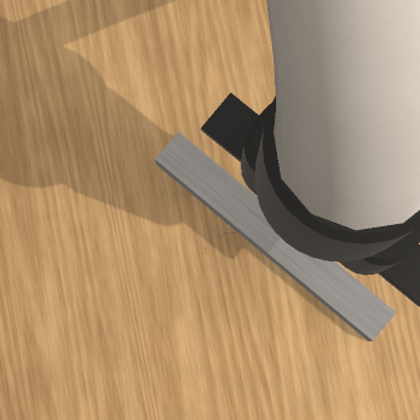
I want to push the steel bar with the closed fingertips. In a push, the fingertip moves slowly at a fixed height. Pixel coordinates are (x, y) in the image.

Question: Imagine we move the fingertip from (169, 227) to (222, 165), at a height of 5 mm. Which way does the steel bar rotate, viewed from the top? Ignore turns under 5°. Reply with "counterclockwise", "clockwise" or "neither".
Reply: clockwise
